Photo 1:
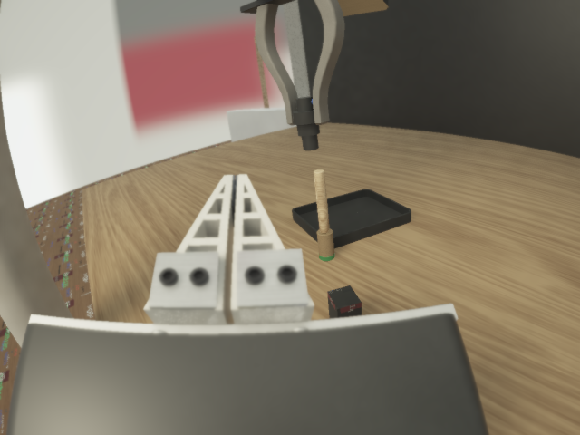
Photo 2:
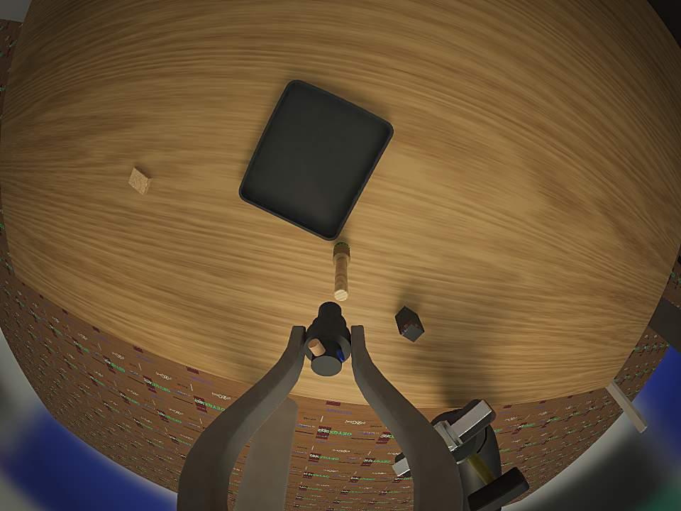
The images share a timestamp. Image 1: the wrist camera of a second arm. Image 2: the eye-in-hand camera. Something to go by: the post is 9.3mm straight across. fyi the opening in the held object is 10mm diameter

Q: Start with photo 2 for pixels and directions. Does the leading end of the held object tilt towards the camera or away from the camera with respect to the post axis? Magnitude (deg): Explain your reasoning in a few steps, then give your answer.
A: Leading end at (330, 311)
30 mm back along its center line: (327, 345)
If it were straight, that would be at (327, 344)
The difference has a component of 1.7 px away from the camera
At about 1.54 px/mm, that's 1.7 / 1.54 = 1.1 mm
Its rear end leans asin(1.1 / 30) = 2° that way, so its leading end points towards the camera
Final answer: 2 degrees towards
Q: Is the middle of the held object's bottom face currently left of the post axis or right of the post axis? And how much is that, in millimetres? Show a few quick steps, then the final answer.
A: Leading end at (330, 311), post at (340, 295)
Gap along the axis ≈ 19.3 mm
Pushed straight on, it lands at (331, 294)
Its miss has a component of 9.5 px left
Scale that way ≈ 1.55 px/mm
Offset = 9.5 / 1.55 = 6.1 mm
Final answer: 6.1 mm left
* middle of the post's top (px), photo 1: (318, 171)
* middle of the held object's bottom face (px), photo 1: (311, 148)
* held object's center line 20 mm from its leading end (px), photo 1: (307, 125)
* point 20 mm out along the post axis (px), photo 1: (316, 148)
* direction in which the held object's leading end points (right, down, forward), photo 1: [0.15, 0.89, 0.43]
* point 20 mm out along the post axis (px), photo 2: (340, 312)
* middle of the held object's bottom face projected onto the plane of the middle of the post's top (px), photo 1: (313, 170)
